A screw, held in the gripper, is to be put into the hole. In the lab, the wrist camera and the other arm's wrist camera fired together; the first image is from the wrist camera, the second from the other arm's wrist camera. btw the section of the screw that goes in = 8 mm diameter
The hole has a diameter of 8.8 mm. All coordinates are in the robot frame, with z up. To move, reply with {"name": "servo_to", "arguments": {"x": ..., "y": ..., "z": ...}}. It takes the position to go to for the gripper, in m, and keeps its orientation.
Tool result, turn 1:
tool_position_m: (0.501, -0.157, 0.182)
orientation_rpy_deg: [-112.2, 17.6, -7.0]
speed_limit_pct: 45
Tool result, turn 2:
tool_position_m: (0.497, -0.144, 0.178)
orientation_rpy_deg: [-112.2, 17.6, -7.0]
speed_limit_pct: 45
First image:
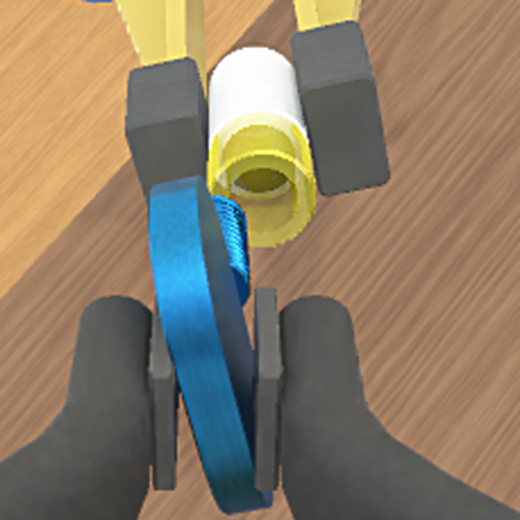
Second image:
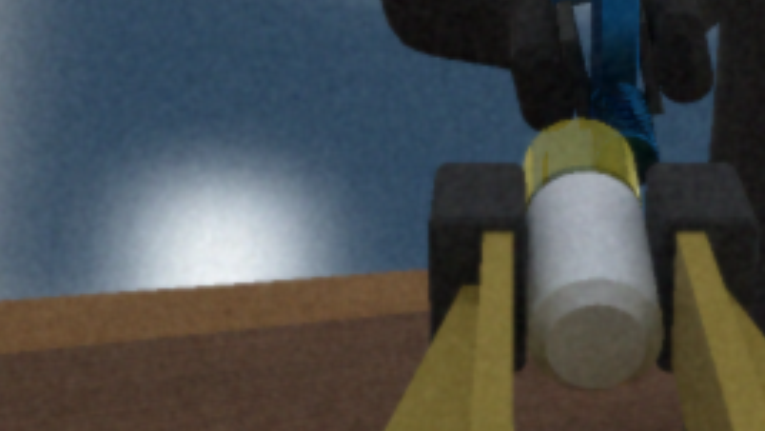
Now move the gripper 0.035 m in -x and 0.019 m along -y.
{"name": "servo_to", "arguments": {"x": 0.462, "y": -0.163, "z": 0.178}}
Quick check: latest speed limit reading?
45%
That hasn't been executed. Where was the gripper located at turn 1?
(0.501, -0.157, 0.182)
